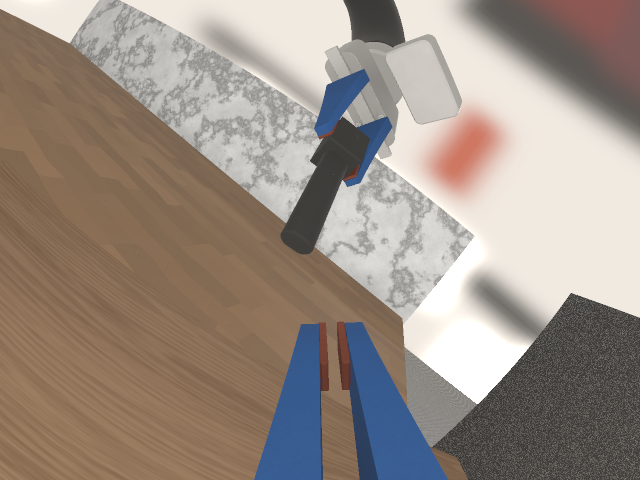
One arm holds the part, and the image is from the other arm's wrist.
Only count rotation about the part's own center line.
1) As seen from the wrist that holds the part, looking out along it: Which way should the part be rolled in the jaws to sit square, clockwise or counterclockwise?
counterclockwise
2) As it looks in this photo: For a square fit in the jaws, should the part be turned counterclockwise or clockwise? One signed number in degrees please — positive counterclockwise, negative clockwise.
-25
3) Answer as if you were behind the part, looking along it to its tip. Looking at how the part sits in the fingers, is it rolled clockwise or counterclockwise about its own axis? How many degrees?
clockwise, 25 deg
